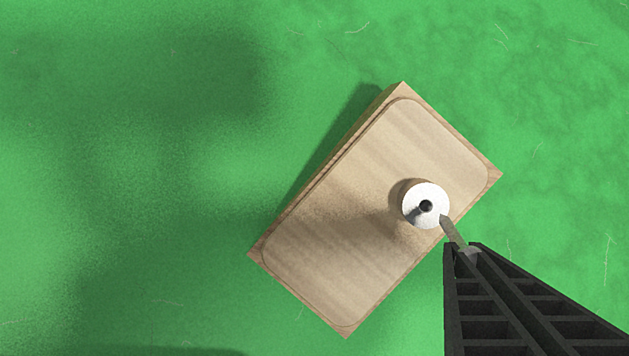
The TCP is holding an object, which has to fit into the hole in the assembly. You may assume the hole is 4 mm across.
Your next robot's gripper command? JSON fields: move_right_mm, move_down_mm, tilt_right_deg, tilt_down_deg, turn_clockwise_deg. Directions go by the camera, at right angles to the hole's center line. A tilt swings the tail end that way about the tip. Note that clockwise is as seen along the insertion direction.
{"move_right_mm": -2.1, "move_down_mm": -0.4, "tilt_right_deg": 0, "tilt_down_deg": -11, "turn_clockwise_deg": 0}

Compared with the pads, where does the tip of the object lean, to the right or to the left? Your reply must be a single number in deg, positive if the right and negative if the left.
0
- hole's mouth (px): (425, 206)
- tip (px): (440, 214)
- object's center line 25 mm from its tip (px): (463, 251)
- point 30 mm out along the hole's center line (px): (450, 227)
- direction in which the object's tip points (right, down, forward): [0.00, -0.31, 0.95]
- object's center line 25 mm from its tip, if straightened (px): (464, 234)
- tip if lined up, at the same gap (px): (433, 212)
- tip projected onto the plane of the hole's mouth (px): (432, 207)
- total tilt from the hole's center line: 11°
